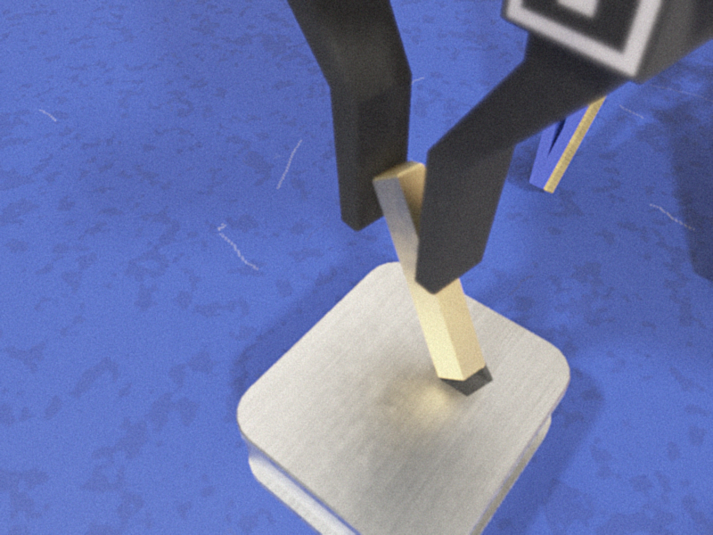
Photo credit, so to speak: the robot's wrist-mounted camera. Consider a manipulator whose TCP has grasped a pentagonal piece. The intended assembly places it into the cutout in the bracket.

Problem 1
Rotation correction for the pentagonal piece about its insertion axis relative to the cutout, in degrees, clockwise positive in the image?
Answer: +3.6

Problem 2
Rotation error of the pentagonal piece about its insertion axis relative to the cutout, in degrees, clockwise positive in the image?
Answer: -3.6

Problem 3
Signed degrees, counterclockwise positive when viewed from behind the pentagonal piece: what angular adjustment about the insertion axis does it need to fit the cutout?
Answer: -3.6

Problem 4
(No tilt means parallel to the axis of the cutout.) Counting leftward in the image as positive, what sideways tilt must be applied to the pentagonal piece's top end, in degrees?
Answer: -25.6°

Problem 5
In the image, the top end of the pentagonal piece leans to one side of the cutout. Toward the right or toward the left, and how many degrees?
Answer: Toward the left, 25.6°

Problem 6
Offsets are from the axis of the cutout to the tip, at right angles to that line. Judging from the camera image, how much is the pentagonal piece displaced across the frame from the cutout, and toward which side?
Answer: 0.8 mm toward the left

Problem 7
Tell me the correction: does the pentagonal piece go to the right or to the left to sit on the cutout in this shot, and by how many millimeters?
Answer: To the right, 0.8 millimeters

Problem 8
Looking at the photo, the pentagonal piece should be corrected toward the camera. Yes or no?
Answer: No

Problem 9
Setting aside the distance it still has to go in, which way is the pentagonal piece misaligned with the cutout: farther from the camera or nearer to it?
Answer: Nearer

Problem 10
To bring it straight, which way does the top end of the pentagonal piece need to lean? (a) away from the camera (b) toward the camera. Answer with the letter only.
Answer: b
